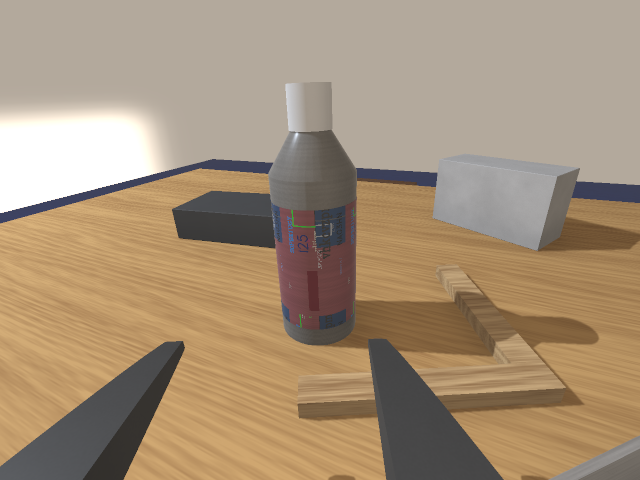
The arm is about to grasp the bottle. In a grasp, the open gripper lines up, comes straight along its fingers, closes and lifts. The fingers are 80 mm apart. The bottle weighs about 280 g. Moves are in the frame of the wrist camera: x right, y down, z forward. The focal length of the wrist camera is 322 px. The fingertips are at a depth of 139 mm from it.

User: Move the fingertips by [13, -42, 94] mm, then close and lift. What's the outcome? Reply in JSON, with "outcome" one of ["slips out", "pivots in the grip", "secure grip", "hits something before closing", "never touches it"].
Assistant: {"outcome": "secure grip"}
